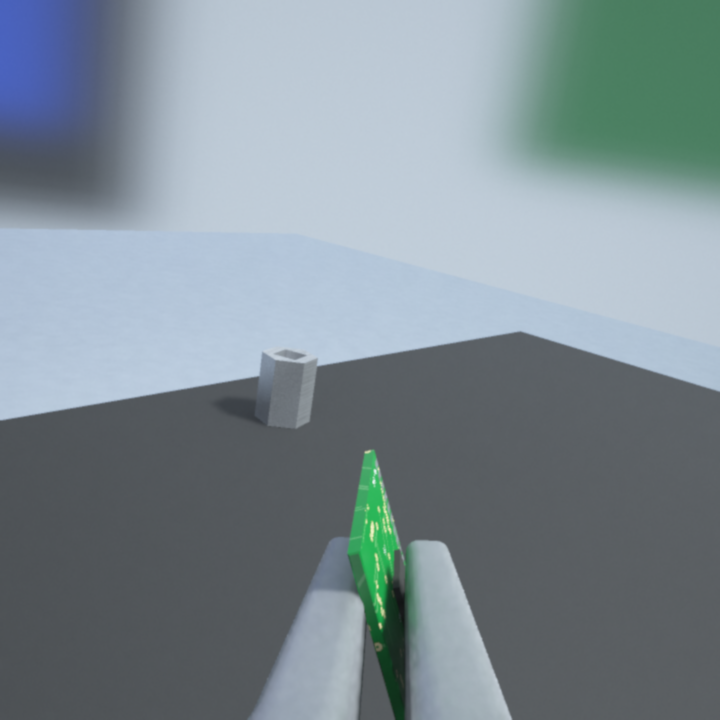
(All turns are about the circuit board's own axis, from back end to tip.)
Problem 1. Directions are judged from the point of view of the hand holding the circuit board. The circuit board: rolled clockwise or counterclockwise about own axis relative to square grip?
Counterclockwise
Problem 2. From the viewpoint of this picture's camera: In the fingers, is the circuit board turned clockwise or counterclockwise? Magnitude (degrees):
Counterclockwise, 16°
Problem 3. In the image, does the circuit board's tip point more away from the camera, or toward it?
Away
